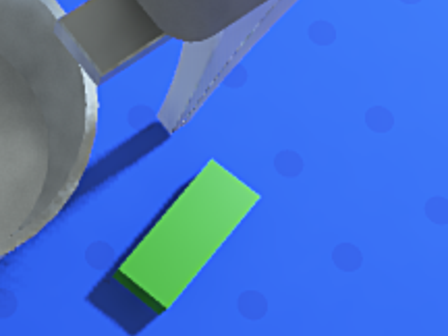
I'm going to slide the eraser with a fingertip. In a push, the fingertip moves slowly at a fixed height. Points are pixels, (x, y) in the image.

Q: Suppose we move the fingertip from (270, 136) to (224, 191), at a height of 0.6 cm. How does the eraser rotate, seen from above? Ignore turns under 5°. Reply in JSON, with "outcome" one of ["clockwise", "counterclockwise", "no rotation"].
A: {"outcome": "no rotation"}
